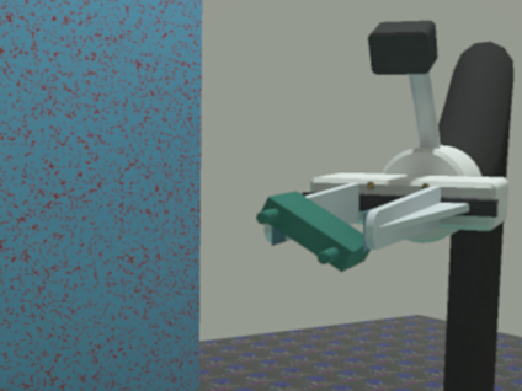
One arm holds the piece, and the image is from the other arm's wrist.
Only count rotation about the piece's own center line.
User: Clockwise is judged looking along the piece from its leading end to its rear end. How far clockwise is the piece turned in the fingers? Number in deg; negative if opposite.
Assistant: 29
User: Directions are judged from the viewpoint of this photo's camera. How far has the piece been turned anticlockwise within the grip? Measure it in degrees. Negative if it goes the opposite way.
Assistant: -29
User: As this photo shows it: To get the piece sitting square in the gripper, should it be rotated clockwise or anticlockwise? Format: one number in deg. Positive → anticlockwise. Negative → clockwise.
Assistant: 29
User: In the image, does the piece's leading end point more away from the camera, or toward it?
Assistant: toward
